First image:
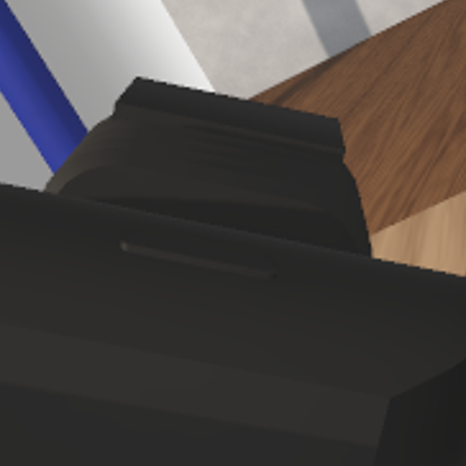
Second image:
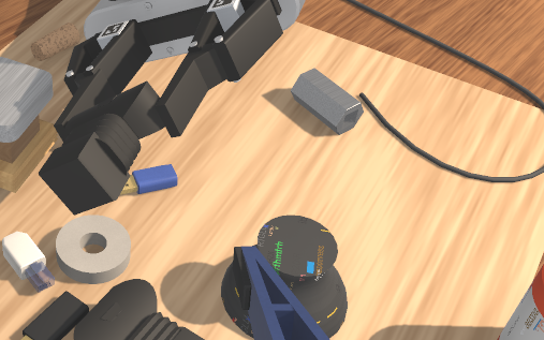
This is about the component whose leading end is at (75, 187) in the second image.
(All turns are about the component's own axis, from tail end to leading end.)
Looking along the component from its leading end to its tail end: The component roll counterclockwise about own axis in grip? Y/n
Yes
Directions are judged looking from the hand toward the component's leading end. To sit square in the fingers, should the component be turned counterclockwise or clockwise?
Counterclockwise
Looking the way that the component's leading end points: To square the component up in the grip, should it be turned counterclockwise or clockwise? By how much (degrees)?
Counterclockwise, 12°
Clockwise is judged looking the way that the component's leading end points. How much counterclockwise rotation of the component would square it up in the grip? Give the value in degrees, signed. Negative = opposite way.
+12
